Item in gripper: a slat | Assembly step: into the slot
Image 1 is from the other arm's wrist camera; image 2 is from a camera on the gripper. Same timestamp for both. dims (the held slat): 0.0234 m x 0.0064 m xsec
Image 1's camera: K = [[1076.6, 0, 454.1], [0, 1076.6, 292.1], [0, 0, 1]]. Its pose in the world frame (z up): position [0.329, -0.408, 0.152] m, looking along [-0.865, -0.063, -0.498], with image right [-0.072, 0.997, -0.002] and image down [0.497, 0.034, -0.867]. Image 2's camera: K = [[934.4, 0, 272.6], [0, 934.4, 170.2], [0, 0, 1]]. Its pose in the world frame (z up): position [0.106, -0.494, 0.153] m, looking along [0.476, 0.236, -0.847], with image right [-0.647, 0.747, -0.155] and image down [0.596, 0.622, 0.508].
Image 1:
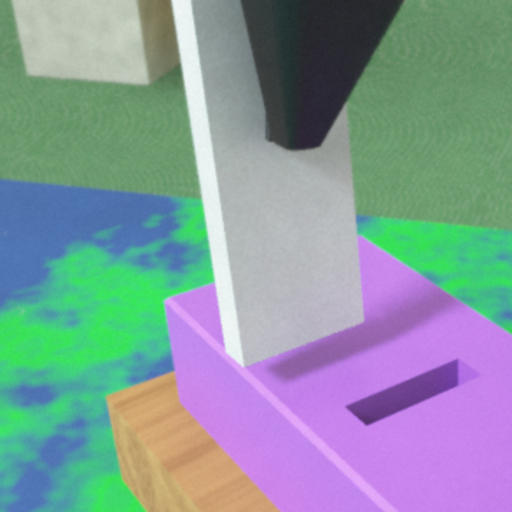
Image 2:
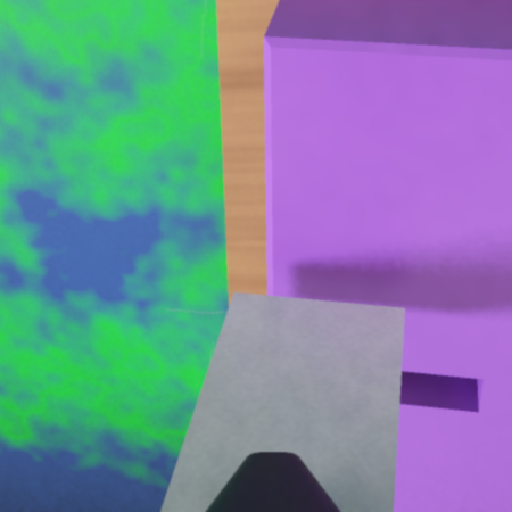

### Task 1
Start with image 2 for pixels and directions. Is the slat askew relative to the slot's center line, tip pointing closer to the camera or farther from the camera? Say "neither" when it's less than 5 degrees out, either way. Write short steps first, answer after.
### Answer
If it were straight, the slat would be seen about 40° from end-on
It's seen about 37° from end-on
Its back end leans 40 - 37 = 3° closer to the camera, so its tip points farther from the camera
So: neither

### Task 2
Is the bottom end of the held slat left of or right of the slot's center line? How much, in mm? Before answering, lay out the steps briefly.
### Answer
Tip at (318, 318), slot at (401, 387)
Gap along the axis ≈ 6.5 mm
Pushed straight in, it lands at (323, 289)
Its miss has a component of 88.2 px left
Scale that way ≈ 6.83 px/mm
Offset = 88.2 / 6.83 = 12.9 mm
So: left, 12.9 mm

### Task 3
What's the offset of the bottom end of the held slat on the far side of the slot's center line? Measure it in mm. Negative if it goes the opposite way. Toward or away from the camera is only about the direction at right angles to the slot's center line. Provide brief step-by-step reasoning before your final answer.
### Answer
Image 2: tip at (318, 318), slot at (401, 387)
Image 1: tip at (296, 337), slot at (414, 390)
Let g be the gap along the axis, d the offset away from image 2's camera, and s the offset to the right in image 2
s ≈ -12.9 mm
In image 2 it looks -8.3 mm out along the axis: 0.69 g + 0.72 d + 0.05 s = -8.3
In image 1 it looks 9.6 mm out along the axis: 0.82 g - 0.49 d + 0.31 s = 9.6
Solving: g = 6.5 mm, d = -16.9 mm
So: -16.9
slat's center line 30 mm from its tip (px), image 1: (277, 173)
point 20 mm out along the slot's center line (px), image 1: (412, 287)
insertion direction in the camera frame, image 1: [0.00, 0.87, 0.50]
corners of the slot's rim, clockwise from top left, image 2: (323, 363), (483, 379), (478, 412), (322, 395)
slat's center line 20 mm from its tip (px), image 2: (298, 419)
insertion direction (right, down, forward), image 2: [0.16, -0.51, 0.85]
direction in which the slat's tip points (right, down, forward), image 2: [0.16, -0.46, 0.87]
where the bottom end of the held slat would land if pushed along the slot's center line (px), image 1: (299, 369)

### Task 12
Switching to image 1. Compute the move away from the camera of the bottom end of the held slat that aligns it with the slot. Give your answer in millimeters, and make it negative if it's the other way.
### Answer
-8.7

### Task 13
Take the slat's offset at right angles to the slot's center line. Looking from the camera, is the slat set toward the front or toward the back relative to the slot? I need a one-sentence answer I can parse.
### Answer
It is set toward the back.
